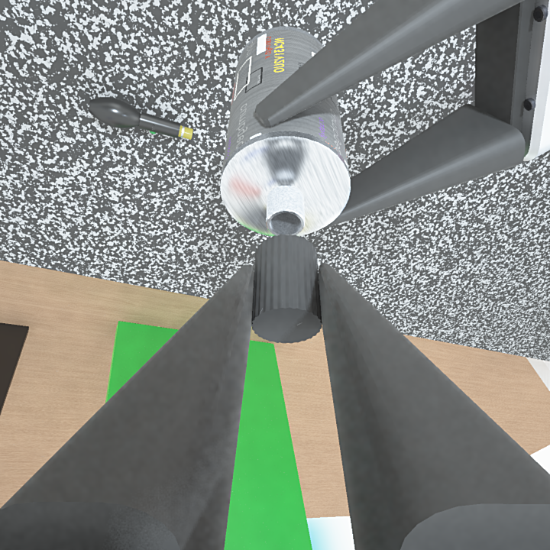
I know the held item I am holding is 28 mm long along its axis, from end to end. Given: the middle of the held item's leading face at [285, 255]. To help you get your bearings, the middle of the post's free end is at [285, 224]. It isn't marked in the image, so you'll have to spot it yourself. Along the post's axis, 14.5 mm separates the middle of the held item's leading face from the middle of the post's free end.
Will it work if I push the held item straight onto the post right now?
Yes. It's lined up and straight, so slide it straight on.
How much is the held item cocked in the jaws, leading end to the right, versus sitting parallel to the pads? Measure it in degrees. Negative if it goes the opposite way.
0
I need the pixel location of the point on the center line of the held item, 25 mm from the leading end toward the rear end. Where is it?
[286, 319]
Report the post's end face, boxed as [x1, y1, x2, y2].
[266, 210, 304, 237]
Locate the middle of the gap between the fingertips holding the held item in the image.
[286, 282]
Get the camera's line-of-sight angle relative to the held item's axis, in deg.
50°
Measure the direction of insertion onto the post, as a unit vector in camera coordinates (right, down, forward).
[0.01, -0.79, 0.61]
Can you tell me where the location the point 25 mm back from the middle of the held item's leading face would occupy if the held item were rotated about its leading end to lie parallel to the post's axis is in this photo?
[286, 319]
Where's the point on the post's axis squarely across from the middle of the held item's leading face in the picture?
[285, 255]
